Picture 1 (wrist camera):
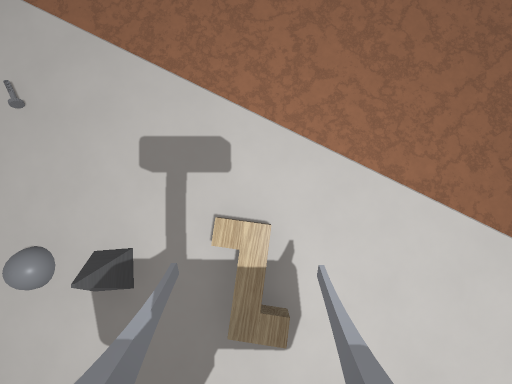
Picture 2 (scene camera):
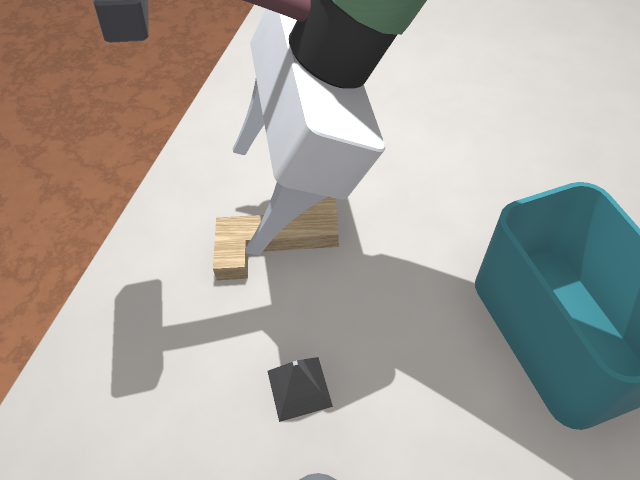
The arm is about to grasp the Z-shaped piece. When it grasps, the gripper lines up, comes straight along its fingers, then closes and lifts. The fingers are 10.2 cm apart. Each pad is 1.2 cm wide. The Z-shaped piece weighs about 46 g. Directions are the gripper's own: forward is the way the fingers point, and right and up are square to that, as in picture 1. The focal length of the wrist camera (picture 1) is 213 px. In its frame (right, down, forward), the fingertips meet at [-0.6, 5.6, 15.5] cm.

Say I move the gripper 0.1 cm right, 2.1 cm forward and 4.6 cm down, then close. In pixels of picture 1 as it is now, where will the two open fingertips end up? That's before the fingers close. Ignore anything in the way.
[195, 288] and [306, 290]

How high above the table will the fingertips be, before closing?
1.8 cm

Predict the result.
It's held firmly, and lifts cleanly.
